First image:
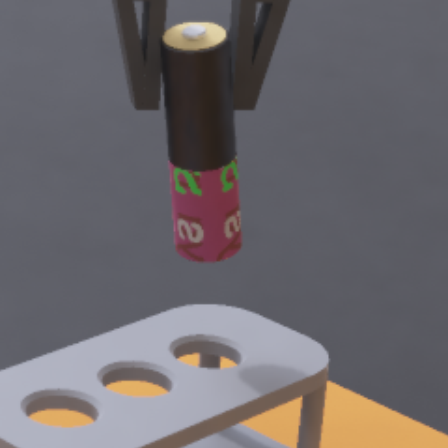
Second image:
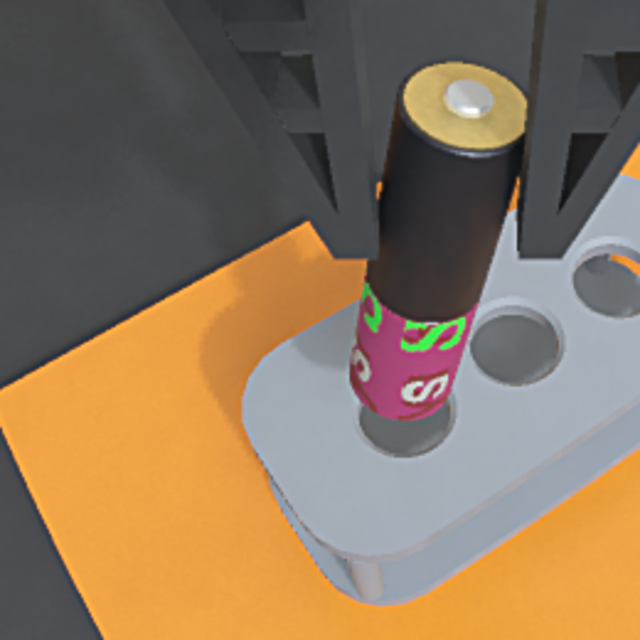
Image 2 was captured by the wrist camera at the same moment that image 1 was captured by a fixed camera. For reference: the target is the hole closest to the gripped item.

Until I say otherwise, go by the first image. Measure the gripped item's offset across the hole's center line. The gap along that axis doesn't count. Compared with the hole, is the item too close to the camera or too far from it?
Too far
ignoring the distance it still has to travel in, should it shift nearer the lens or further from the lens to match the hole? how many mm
nearer the lens, 5 mm
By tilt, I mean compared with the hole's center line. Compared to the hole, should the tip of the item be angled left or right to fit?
Left.
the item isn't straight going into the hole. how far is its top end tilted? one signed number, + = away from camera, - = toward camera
-9.2°
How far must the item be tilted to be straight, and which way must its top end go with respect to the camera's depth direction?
9.2 degrees, top end away from the camera
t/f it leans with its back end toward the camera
true
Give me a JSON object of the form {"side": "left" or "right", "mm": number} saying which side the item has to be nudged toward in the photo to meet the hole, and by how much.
{"side": "right", "mm": 2}
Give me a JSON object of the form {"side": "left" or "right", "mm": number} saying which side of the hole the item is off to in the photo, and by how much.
{"side": "left", "mm": 2}
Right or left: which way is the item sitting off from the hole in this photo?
left
